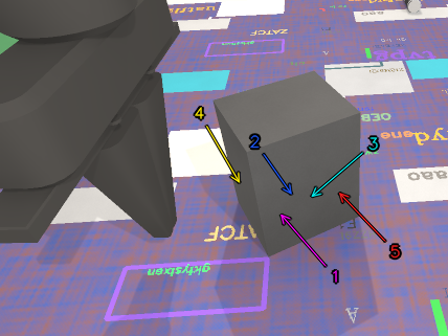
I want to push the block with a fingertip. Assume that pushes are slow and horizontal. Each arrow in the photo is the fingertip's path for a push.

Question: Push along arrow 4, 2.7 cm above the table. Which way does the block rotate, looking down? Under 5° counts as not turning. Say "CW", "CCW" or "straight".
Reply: CCW
